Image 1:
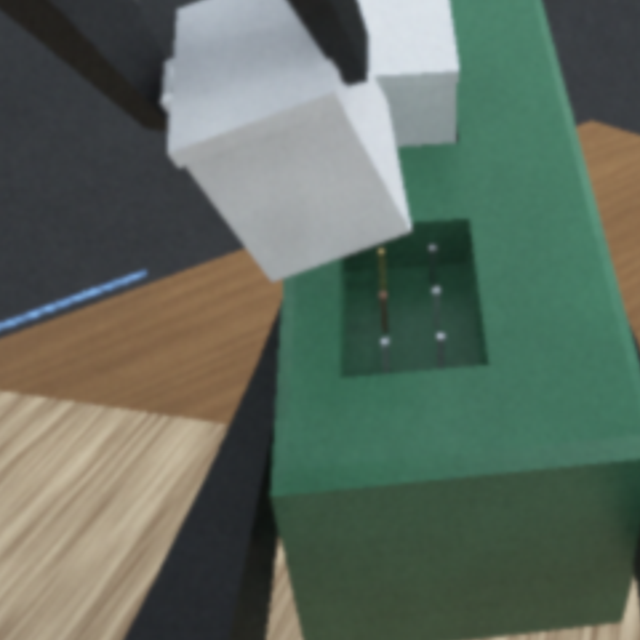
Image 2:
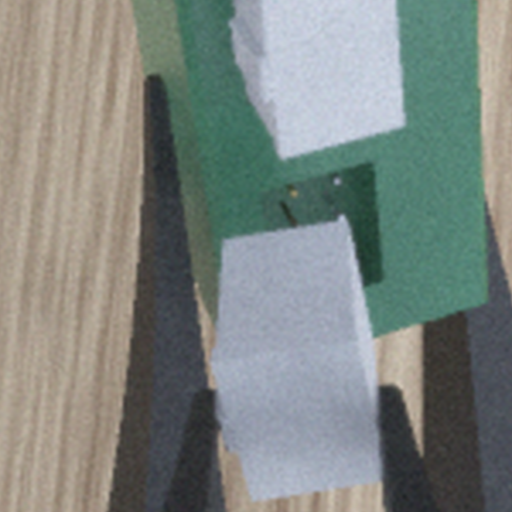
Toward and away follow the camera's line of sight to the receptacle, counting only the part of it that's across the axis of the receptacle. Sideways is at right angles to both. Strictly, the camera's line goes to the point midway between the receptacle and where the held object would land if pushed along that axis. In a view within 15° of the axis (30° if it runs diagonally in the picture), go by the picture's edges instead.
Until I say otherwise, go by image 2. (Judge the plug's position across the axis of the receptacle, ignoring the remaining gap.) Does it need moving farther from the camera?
Yes.

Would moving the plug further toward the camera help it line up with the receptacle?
No

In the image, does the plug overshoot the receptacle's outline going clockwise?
No.

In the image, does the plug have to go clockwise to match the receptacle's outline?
Yes.

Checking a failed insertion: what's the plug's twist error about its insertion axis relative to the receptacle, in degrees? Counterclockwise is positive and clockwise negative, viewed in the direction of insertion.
5°

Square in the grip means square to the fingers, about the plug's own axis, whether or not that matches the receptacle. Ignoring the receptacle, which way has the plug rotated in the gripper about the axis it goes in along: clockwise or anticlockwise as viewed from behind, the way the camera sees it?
anticlockwise

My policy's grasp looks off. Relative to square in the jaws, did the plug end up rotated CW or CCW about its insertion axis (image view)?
CCW

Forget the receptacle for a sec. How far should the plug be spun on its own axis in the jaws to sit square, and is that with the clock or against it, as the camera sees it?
10 degrees with the clock

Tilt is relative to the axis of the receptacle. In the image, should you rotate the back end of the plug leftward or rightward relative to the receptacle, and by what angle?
Rightward, 17°

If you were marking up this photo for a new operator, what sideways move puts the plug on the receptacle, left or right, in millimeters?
Right, 5.8 mm

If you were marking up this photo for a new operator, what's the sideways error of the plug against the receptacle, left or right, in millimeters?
Left, 5.8 mm
